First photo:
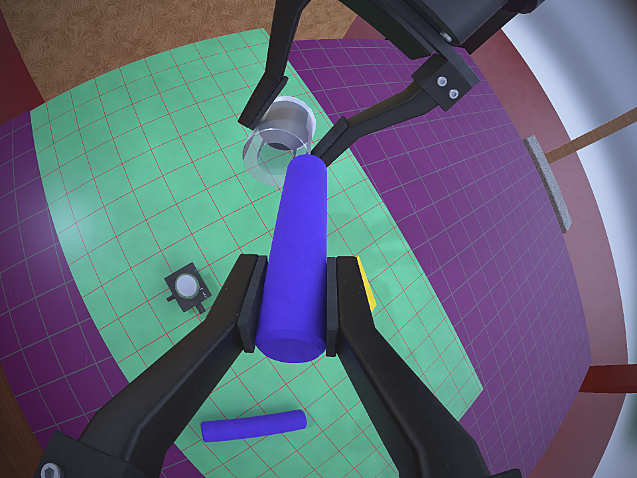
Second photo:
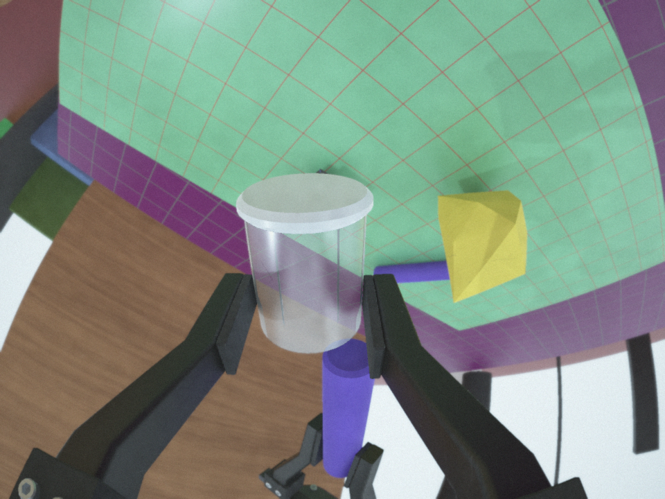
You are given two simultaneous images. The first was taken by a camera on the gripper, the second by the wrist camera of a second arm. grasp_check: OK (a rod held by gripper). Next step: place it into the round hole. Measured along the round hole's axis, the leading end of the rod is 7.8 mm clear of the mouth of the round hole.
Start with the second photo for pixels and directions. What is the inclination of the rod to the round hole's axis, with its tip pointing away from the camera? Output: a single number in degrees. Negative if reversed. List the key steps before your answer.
Tip at [350, 354]
50 mm back along its center line: [343, 433]
If it were straight, that would be at [346, 430]
The difference has a component of 3.5 px nearer to the camera
At about 1.99 px/mm, that's 3.5 / 1.99 = 1.8 mm
Its tail end leans asin(1.8 / 50) = 2° that way, so its tip points further from the camera
Answer: 2
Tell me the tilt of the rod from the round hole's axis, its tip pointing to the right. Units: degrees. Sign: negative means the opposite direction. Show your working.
Tip at [350, 354]
50 mm back along its center line: [343, 433]
If it were straight, that would be at [346, 430]
The difference has a component of 2.8 px to the left
At about 2.39 px/mm, that's 2.8 / 2.39 = 1.2 mm
Its tail end leans asin(1.2 / 50) = 1° that way, so its tip points to the right
Answer: 1
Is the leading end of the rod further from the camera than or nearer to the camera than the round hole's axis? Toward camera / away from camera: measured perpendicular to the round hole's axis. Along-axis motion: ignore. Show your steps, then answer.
The second photo: tip at [350, 354], round hole at [310, 317]
The first photo: tip at [307, 170], round hole at [275, 159]
Let g be the gap along the axis, d the offset away from the second photo's camera, and s the offset to the right in the second photo
s ≈ 12.2 mm
In the second photo it looks 12.3 mm out along the axis: 0.75 g - 0.65 d + 0.05 s = 12.3
In the first photo it looks 0.8 mm out along the axis: 0.53 g + 0.79 d + 0.29 s = 0.8
Solving: g = 8.0 mm, d = -8.8 mm
Answer: nearer
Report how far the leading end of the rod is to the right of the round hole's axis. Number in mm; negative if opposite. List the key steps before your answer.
Tip at [350, 354], round hole at [310, 317]
Gap along the axis ≈ 7.8 mm
Pushed straight in, it lands at [351, 336]
Its miss has a component of 40.5 px to the right
Scale that way ≈ 3.31 px/mm
Offset = 40.5 / 3.31 = 12.2 mm
Answer: 12.2
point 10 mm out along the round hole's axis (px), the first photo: [272, 171]
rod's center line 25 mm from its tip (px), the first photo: [303, 204]
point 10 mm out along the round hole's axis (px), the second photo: [312, 339]
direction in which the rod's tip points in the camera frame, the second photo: [0.02, -0.90, -0.43]
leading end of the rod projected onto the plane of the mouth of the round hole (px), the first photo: [308, 160]
